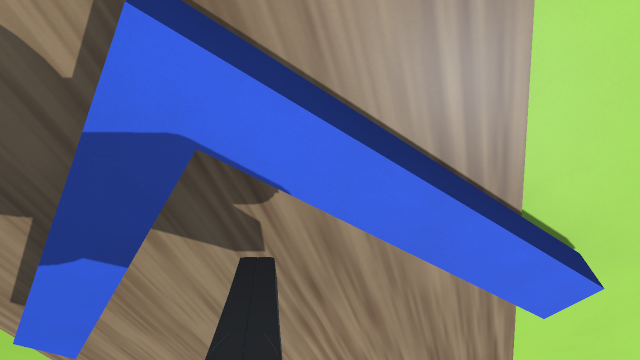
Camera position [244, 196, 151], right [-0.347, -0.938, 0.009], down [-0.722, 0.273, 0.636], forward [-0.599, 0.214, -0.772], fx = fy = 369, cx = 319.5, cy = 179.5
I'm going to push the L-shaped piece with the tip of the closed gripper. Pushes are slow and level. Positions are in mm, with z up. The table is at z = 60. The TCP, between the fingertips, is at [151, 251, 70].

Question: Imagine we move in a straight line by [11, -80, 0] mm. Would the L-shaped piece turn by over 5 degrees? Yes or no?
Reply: Yes

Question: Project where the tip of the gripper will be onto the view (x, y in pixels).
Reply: [494, 184]

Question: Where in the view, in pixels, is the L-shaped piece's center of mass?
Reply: [254, 223]

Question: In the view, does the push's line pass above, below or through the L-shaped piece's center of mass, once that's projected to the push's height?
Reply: Below it
